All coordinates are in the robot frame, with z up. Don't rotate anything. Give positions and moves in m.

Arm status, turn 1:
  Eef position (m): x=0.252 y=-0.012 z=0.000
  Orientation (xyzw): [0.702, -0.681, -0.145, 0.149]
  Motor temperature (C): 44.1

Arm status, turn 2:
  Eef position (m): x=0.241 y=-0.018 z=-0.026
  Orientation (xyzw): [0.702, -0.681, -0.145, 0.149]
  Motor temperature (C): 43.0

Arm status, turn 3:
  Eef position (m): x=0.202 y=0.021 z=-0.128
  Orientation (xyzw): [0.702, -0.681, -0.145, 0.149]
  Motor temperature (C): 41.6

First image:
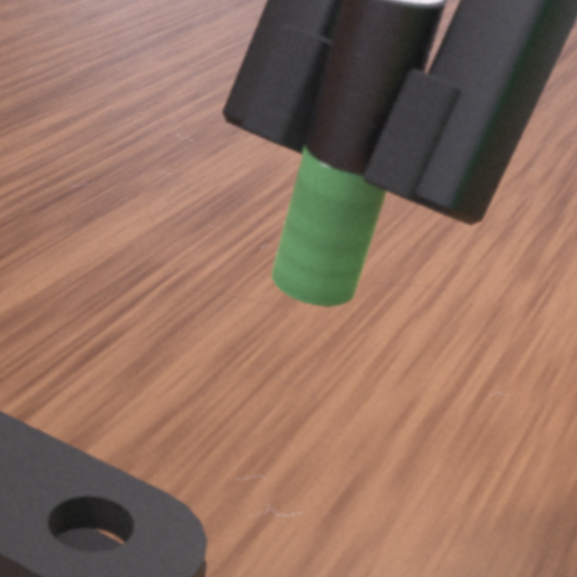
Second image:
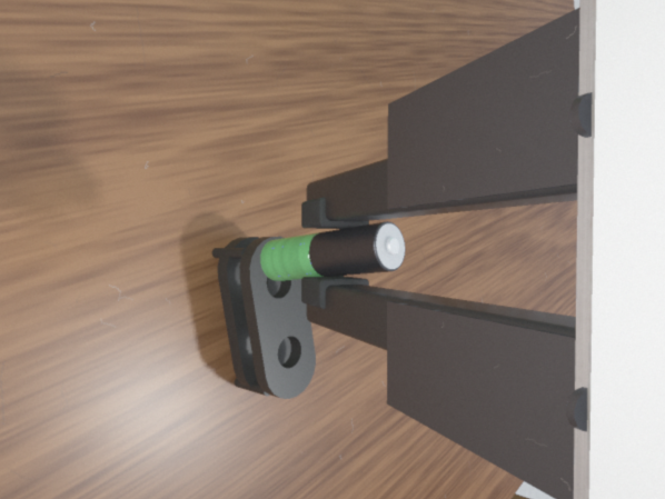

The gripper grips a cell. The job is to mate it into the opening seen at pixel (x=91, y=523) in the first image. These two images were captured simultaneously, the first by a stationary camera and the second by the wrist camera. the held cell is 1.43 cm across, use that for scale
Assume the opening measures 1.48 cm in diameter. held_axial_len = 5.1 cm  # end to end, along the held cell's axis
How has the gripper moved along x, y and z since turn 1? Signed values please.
x=-0.050 y=0.033 z=-0.128

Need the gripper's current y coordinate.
0.021 m

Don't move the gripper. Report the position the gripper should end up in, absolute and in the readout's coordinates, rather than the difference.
x=0.202 y=0.021 z=-0.128

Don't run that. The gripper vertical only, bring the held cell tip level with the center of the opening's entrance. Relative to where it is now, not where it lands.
x=0.000 y=0.000 z=-0.040
